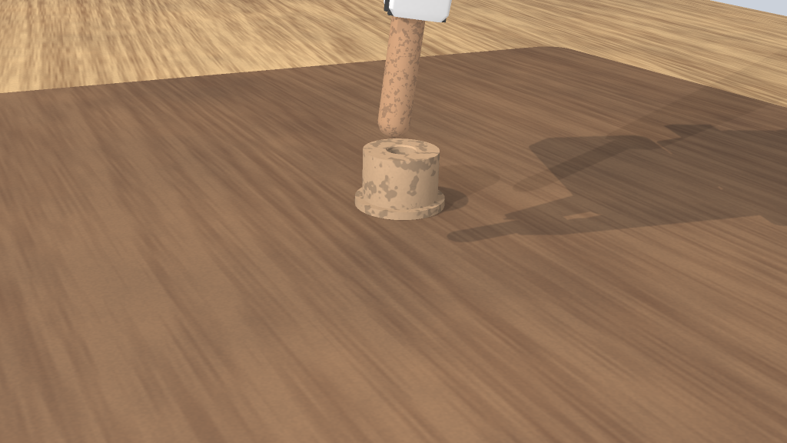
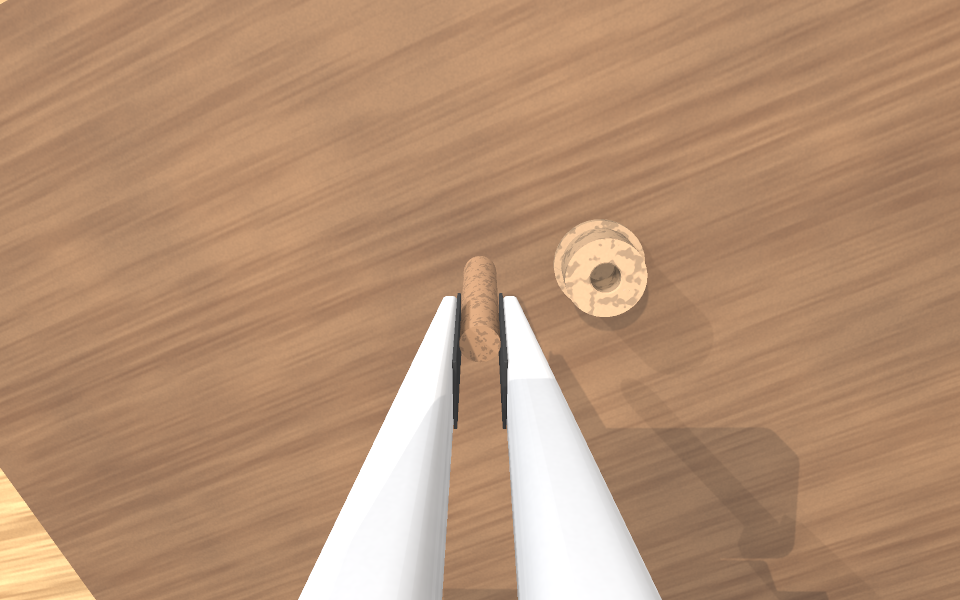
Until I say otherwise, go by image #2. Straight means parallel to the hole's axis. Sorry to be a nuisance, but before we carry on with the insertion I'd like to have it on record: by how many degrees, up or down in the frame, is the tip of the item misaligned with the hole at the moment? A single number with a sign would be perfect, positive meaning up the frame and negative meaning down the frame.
+7°
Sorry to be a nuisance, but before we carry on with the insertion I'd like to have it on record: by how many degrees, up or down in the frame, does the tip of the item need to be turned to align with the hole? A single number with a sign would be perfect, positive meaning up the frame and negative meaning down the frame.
-7°
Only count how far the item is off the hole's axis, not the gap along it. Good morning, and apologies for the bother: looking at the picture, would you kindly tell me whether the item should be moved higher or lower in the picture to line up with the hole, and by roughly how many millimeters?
Lower, by 6 mm
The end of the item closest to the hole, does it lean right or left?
It leans left.
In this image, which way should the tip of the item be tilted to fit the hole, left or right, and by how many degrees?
Right, 3 degrees
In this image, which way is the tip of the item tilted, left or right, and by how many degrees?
Left, 3 degrees
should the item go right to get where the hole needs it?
yes
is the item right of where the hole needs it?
no
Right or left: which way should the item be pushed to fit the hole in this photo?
It should be pushed to the right.
